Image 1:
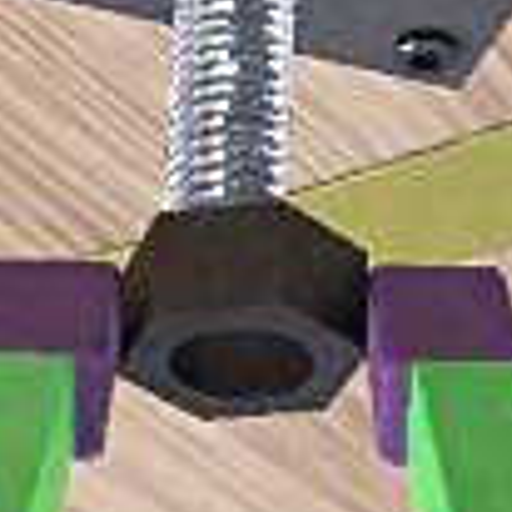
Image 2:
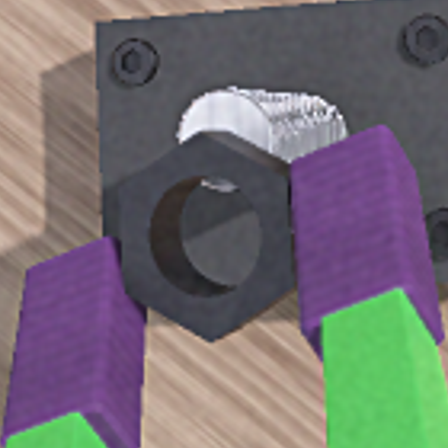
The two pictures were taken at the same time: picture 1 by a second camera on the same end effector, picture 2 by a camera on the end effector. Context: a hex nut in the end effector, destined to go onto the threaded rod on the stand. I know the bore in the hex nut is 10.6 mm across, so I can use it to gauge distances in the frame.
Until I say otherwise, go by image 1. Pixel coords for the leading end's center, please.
[243, 261]

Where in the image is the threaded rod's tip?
[221, 291]

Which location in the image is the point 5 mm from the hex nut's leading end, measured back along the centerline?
[242, 321]

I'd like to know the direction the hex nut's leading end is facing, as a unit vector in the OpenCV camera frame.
[0.01, -0.85, 0.52]

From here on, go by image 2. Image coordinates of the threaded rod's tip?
[224, 139]

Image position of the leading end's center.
[232, 228]

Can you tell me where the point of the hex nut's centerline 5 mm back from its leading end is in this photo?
[216, 232]

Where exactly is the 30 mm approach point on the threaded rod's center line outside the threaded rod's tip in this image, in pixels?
[117, 142]

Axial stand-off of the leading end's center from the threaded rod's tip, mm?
2 mm

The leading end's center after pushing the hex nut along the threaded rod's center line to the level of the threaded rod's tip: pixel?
[238, 227]

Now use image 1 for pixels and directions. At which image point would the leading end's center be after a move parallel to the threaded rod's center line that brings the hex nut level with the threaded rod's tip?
[244, 237]

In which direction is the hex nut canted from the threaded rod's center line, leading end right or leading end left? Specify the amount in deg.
left, 2°

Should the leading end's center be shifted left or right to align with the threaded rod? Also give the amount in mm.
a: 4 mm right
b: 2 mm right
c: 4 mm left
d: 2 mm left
d

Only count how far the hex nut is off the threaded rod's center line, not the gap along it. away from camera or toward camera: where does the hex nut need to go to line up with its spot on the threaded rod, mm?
away from camera, 8 mm

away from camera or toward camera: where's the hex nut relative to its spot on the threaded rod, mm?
toward camera, 8 mm

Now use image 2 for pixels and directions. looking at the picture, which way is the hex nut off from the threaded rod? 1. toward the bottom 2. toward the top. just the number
1

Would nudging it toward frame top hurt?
No
